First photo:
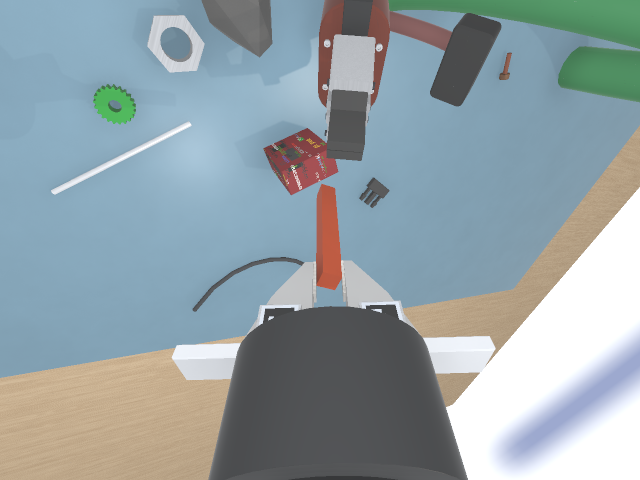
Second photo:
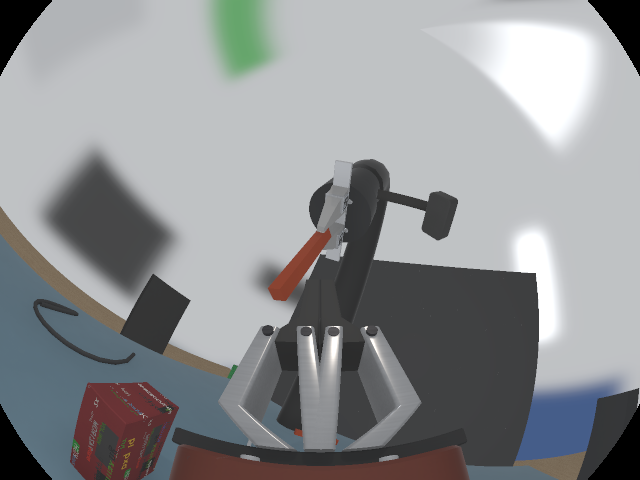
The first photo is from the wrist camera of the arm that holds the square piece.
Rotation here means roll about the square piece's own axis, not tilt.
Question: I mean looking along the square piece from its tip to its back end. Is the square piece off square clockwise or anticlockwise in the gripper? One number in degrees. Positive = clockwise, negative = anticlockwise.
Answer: -22.4
